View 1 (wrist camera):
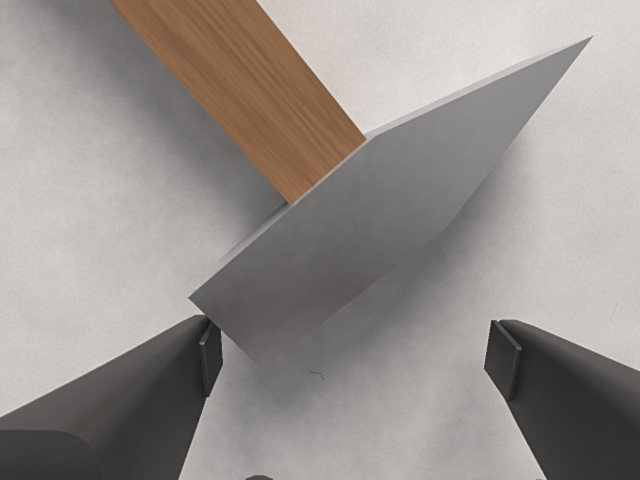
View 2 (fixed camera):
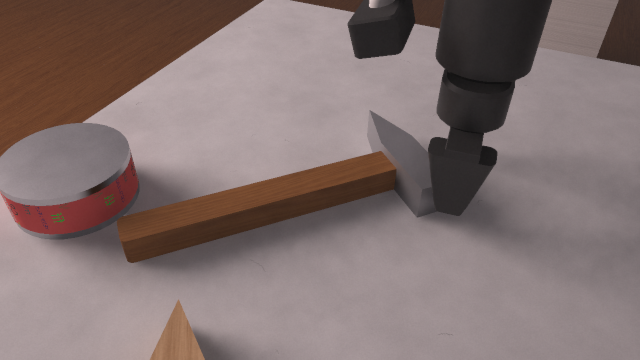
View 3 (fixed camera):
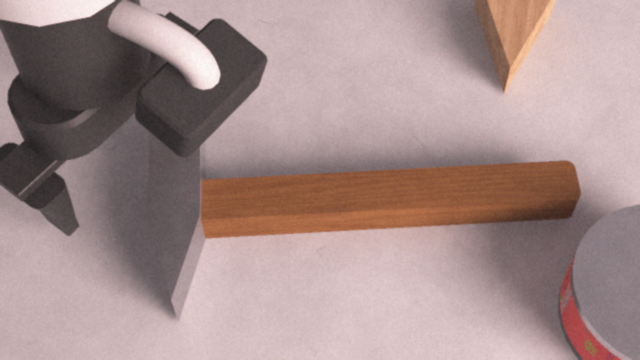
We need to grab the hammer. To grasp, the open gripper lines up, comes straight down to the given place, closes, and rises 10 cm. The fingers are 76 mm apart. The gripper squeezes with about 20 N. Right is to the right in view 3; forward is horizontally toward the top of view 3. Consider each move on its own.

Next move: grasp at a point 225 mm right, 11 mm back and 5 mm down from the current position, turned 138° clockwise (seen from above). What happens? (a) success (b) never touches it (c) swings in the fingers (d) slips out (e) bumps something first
e

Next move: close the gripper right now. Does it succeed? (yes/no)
no

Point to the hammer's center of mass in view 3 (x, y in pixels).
[200, 201]

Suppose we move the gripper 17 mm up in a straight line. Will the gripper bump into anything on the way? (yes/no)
no
